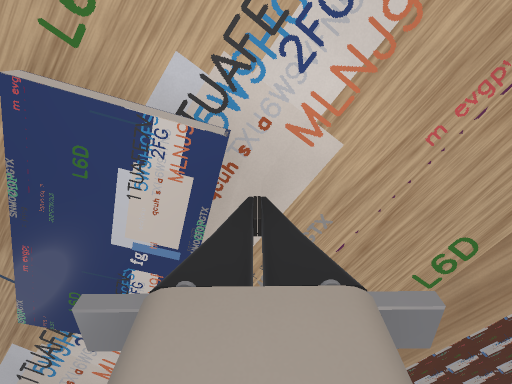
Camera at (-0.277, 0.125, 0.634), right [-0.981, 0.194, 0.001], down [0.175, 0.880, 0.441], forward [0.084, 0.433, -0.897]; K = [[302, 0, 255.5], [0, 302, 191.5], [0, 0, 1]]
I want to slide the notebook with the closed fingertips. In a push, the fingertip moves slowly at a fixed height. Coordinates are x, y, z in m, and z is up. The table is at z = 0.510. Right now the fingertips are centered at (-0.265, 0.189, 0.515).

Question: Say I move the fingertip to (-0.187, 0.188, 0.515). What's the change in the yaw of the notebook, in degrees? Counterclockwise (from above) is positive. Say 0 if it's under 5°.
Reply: 16

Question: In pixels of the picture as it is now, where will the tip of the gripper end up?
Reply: (95, 232)
